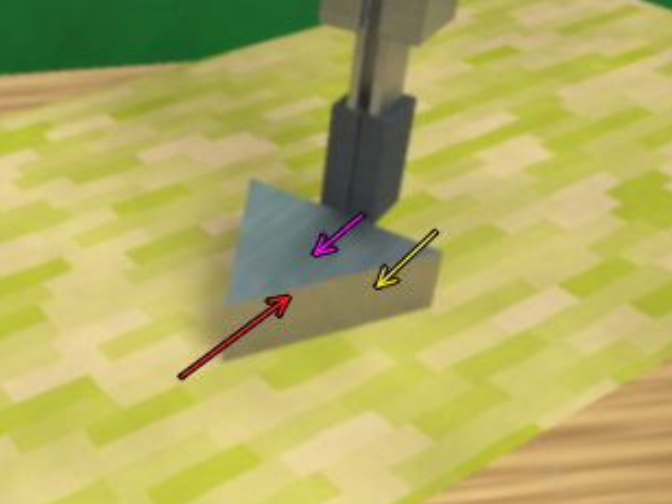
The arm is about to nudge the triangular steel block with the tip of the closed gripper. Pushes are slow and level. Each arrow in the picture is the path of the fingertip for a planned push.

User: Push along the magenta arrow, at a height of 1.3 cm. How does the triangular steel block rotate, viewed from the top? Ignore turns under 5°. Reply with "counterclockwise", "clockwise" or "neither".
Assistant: neither
